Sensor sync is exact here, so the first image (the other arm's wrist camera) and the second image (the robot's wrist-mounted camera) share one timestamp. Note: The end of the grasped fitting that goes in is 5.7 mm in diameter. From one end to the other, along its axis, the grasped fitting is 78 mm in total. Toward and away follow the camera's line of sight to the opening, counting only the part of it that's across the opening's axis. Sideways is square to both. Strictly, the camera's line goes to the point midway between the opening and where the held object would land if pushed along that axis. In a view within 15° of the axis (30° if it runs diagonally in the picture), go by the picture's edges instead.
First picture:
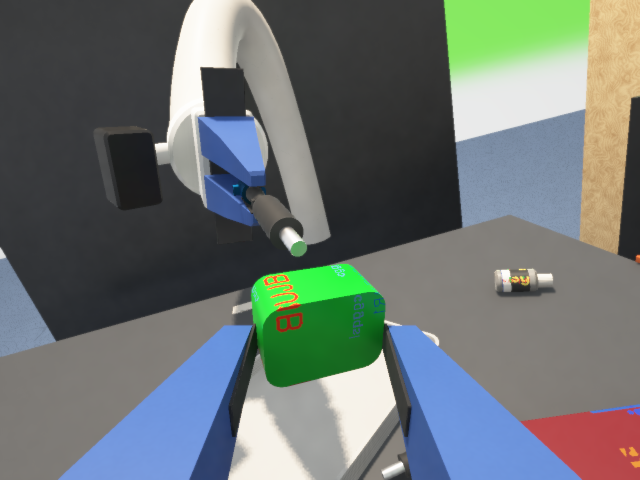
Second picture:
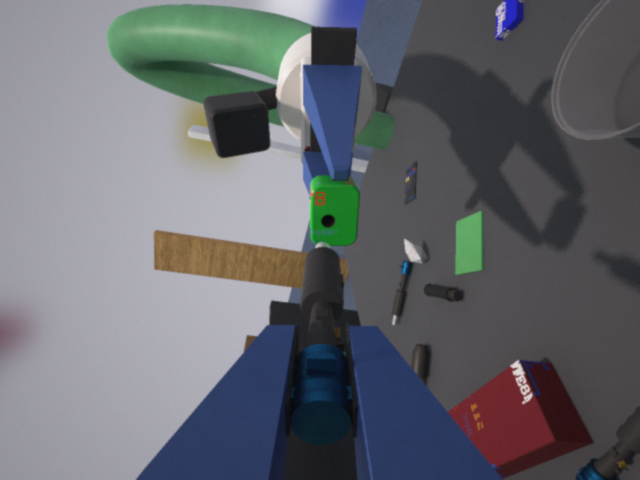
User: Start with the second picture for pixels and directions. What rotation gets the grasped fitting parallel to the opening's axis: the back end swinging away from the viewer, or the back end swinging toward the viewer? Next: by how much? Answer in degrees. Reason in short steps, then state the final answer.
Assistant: If it were straight, the grasped fitting would be seen about 26° from end-on
It's seen about 23° from end-on
Its back end leans 26 - 23 = 3° toward the viewer, so its tip points away from the viewer
=> Away, 3 degrees
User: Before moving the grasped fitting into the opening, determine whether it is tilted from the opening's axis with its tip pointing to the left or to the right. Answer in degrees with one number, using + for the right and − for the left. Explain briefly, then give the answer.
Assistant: Tip at (322, 248)
50 mm back along its center line: (321, 327)
If it were straight, that would be at (331, 337)
The difference has a component of 8.6 px to the left
At about 4.02 px/mm, that's 8.6 / 4.02 = 2.1 mm
Its back end leans asin(2.1 / 50) = 2° that way, so its tip points to the right
=> 2
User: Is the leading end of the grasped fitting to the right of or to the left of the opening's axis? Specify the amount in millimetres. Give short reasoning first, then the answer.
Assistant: Tip at (322, 248), opening at (328, 221)
Gap along the axis ≈ 22.1 mm
Pushed straight in, it lands at (320, 226)
Its miss has a component of 8.5 px to the left
Scale that way ≈ 2.3 px/mm
Offset = 8.5 / 2.3 = 3.7 mm
=> Left, 3.7 mm
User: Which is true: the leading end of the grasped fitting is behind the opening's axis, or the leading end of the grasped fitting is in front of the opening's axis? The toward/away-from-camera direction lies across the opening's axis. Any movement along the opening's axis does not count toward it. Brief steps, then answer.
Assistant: The second picture: tip at (322, 248), opening at (328, 221)
The first picture: tip at (298, 248), opening at (313, 293)
Let g be the gap along the axis, d the offset away from the second picture's camera, and s the offset to the right in the second picture
s ≈ -3.7 mm
In the second picture it looks 10.0 mm out along the axis: 0.38 g + 0.93 d + 0.03 s = 10.0
In the first picture it looks 14.0 mm out along the axis: 0.56 g - 0.49 d - 0.67 s = 14.0
Solving: g = 22.2 mm, d = 1.8 mm
=> Behind
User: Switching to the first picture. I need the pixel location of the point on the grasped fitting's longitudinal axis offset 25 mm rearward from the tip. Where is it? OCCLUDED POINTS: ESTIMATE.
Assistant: (277, 221)
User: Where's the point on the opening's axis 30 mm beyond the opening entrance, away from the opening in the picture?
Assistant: (285, 250)
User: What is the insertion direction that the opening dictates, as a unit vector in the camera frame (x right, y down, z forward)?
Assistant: [0.32, 0.35, -0.88]
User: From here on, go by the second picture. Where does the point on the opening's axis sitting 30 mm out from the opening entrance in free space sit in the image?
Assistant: (333, 252)
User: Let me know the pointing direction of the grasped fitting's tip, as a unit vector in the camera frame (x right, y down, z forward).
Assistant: [0.01, -0.37, 0.93]
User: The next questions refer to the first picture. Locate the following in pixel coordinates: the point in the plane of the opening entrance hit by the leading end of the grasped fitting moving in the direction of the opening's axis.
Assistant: (322, 280)
